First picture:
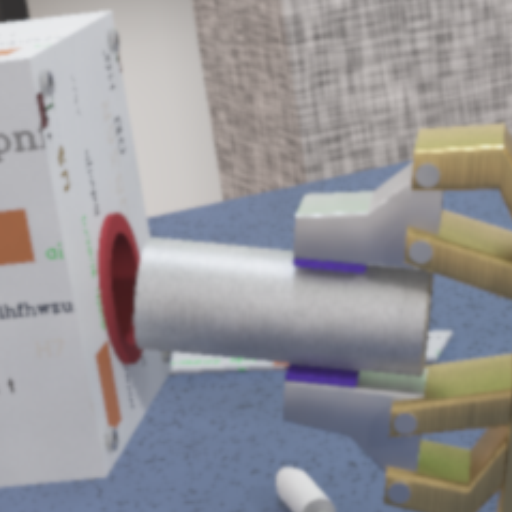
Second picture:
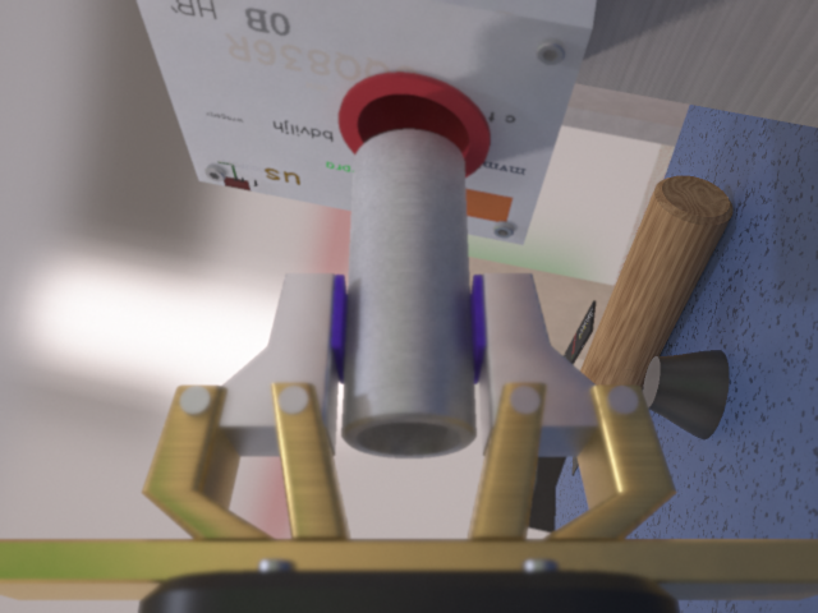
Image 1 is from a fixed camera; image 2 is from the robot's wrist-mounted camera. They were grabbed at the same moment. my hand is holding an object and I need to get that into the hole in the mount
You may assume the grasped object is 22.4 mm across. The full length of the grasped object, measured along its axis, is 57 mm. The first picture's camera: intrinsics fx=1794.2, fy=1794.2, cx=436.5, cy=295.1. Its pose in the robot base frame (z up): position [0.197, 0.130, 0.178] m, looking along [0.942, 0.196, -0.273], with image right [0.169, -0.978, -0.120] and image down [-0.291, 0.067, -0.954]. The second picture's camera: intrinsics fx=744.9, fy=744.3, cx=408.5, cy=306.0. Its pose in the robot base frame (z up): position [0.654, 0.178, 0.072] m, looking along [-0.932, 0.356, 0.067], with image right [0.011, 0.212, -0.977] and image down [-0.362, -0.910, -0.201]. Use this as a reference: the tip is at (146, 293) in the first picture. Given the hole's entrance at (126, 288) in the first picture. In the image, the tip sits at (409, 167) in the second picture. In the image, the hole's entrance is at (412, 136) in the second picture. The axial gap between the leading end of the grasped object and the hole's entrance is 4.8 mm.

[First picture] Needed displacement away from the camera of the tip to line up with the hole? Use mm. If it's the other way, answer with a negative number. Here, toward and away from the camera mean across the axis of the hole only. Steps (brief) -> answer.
The first picture: tip at (146, 293), hole at (126, 288)
The second picture: tip at (409, 167), hole at (412, 136)
Let g be the gap along the axis, d the offset away from the first picture's camera, and s the offset downward in the first picture
s ≈ 1.4 mm
In the first picture it looks 3.7 mm out along the axis: 0.97 g + 0.25 d = 3.7
In the second picture it looks 6.2 mm out along the axis: 0.76 g - 0.64 d + 0.08 s = 6.2
Solving: g = 4.8 mm, d = -3.8 mm
Final answer: 3.8
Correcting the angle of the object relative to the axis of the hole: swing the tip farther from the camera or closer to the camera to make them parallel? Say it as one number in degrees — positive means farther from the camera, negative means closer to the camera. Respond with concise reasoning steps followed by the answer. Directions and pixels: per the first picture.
If it were straight, the object would be seen about 76° from end-on
It's seen about 80° from end-on
Its back end leans 80 - 76 = 4° farther from the camera, so its tip points closer to the camera
Final answer: 4
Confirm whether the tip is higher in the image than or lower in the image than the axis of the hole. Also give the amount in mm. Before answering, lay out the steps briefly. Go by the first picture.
Tip at (146, 293), hole at (126, 288)
Gap along the axis ≈ 4.8 mm
Pushed straight in, it lands at (122, 295)
Its miss has a component of 6.8 px down in the image
Scale that way ≈ 4.98 px/mm
Offset = 6.8 / 4.98 = 1.4 mm
Final answer: lower, 1.4 mm
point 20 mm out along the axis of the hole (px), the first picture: (223, 278)
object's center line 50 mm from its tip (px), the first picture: (395, 317)
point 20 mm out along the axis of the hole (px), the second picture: (390, 216)
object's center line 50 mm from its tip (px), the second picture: (409, 401)
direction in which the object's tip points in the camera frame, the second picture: [0.00, -0.88, 0.48]
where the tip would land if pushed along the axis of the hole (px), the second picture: (413, 149)
